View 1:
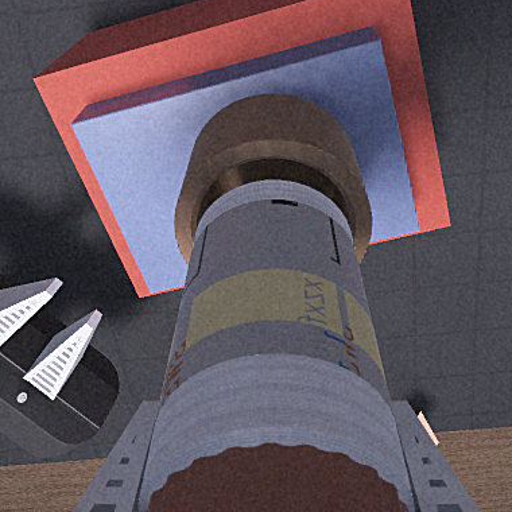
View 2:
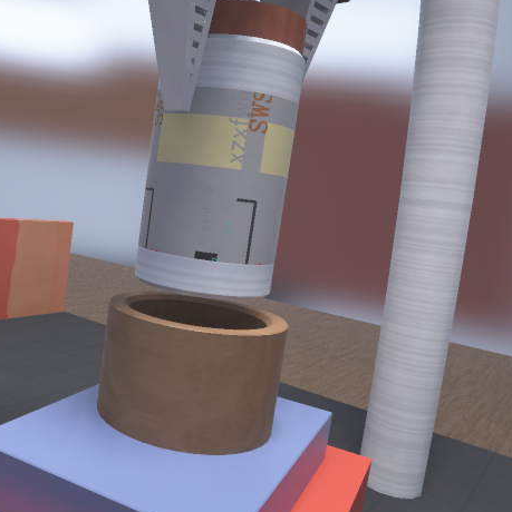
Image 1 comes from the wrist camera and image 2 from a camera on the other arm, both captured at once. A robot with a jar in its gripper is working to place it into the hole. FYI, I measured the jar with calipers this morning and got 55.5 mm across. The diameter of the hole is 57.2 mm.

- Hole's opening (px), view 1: (273, 229)
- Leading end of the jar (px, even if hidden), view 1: (273, 245)
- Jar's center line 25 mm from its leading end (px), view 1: (273, 293)
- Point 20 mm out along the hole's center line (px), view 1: (273, 263)
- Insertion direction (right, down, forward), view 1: [0.00, -0.41, 0.91]
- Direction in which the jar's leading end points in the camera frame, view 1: [0.00, -0.41, 0.91]
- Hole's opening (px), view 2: (197, 309)
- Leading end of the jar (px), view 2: (200, 286)
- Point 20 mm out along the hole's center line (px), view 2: (204, 262)
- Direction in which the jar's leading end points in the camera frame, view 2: [-0.12, 0.99, 0.12]
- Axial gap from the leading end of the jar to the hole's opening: 10.0 mm
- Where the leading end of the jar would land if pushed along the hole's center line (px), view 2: (197, 309)
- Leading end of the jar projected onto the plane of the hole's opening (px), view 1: (273, 229)

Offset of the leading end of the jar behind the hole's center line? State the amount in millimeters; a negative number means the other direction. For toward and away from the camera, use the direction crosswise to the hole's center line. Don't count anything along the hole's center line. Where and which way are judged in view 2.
0.0

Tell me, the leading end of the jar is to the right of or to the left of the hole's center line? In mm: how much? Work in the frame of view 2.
0.0 mm

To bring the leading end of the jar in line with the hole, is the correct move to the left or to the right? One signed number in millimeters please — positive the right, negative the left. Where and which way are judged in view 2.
0.0
